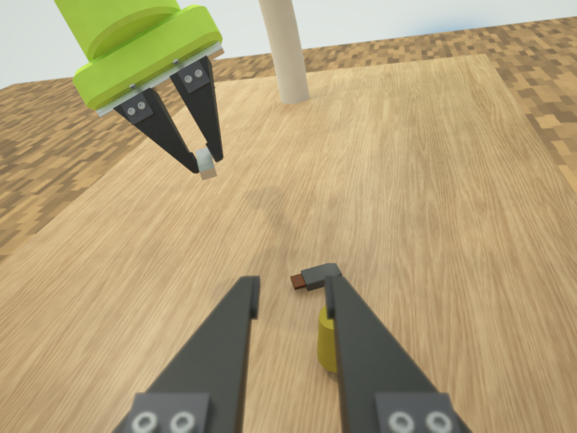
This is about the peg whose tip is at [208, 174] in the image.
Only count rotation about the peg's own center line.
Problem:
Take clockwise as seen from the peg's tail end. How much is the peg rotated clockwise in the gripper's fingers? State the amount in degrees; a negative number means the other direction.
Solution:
-15
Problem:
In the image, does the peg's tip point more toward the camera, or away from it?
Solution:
Toward
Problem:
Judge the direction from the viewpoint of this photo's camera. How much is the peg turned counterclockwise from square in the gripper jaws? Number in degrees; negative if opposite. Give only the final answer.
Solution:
-15
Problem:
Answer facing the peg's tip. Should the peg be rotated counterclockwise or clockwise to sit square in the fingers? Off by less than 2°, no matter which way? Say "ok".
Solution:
Counterclockwise
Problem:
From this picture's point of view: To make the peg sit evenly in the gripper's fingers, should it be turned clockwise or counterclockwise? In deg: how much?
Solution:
Counterclockwise, 15°
